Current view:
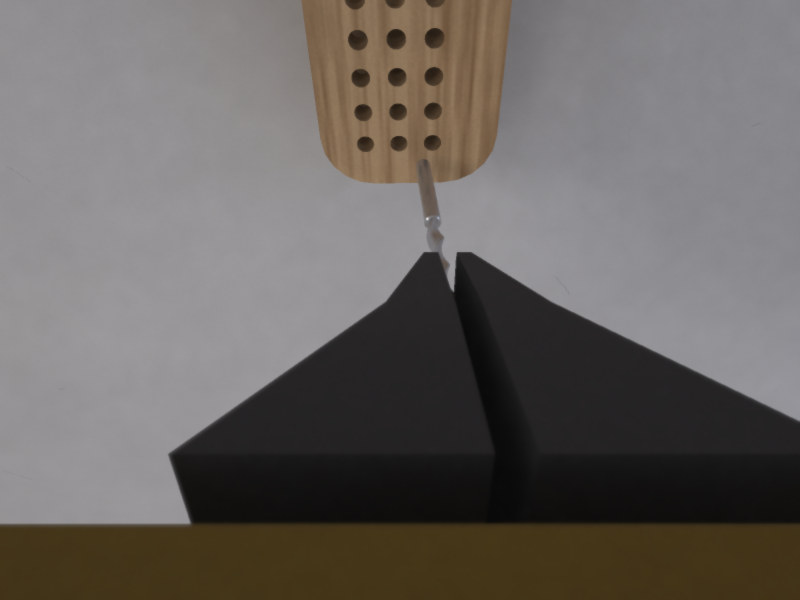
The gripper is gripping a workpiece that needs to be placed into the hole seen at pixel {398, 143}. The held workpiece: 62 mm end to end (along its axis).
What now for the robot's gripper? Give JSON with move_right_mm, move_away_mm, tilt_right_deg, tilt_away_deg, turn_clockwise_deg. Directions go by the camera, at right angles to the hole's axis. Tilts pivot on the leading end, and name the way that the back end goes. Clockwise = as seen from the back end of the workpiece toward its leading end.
{"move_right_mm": -6.0, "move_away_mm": -4.2, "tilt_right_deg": -3, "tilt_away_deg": 5, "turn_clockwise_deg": 0}
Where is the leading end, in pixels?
[422, 165]
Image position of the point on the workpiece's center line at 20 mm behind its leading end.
[429, 205]
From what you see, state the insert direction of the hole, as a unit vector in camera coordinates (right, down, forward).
[0.00, -0.71, 0.70]
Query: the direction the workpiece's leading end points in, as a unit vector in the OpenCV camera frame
[-0.05, -0.65, 0.76]
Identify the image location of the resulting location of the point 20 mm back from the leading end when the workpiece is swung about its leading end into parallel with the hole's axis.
[425, 211]
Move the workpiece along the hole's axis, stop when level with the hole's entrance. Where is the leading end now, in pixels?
[422, 157]
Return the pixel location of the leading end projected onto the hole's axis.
[398, 151]
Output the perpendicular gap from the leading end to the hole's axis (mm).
7.3 mm
